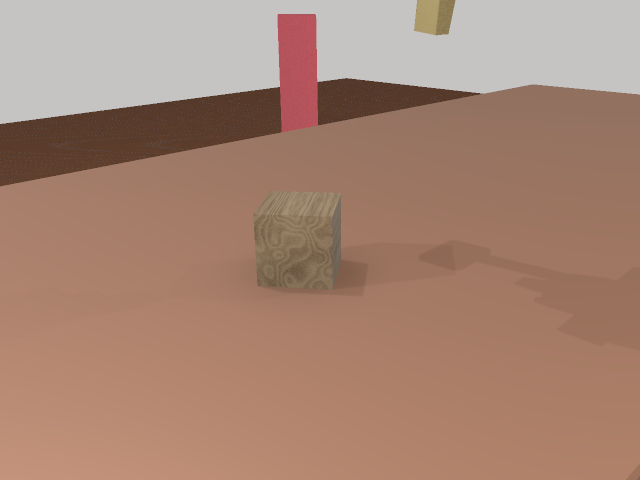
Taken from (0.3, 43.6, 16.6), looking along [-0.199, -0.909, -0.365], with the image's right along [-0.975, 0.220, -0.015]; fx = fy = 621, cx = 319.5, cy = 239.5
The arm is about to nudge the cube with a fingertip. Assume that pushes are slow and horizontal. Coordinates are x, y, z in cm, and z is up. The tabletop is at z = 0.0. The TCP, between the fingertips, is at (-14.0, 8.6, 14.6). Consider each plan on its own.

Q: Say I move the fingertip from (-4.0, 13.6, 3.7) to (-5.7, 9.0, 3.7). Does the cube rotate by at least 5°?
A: No.

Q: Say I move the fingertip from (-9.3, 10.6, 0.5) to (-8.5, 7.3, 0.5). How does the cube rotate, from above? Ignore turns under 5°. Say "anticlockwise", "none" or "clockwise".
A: anticlockwise

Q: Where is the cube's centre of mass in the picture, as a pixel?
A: (300, 238)

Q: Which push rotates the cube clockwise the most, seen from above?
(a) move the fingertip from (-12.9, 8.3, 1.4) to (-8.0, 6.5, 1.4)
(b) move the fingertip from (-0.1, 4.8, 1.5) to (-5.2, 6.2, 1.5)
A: (b)

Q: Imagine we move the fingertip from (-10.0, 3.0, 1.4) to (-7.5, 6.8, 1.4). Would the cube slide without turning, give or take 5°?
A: No
